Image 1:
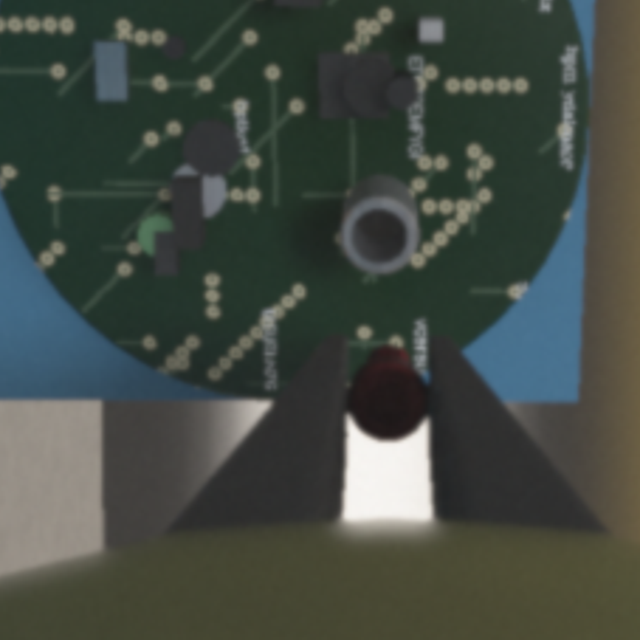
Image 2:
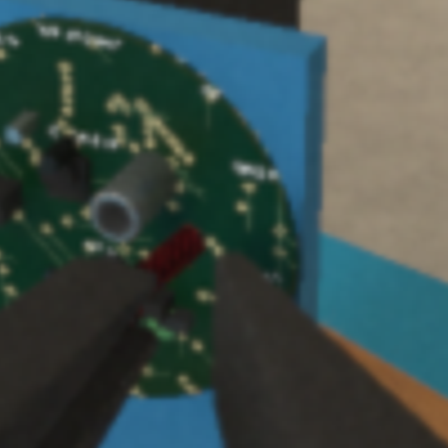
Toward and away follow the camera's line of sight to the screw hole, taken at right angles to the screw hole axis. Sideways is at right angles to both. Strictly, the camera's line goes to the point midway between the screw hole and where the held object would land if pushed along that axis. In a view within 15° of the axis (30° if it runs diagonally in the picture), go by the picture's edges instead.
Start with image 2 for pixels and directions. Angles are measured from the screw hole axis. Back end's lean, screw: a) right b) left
b
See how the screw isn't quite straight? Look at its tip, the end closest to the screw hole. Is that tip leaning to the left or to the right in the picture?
Right
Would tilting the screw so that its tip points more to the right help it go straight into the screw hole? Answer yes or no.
no
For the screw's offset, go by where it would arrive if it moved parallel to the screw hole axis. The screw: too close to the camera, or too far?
Too close
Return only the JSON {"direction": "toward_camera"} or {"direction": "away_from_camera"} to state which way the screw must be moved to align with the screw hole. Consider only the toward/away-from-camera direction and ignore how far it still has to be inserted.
{"direction": "away_from_camera"}
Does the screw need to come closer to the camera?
No.
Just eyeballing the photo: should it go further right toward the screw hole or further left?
It should go further left.
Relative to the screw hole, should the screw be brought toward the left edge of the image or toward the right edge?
It should be brought toward the left edge.
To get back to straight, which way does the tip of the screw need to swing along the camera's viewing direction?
Away from the camera
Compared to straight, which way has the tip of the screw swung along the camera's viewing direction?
Toward the camera
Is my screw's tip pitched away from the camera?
No.
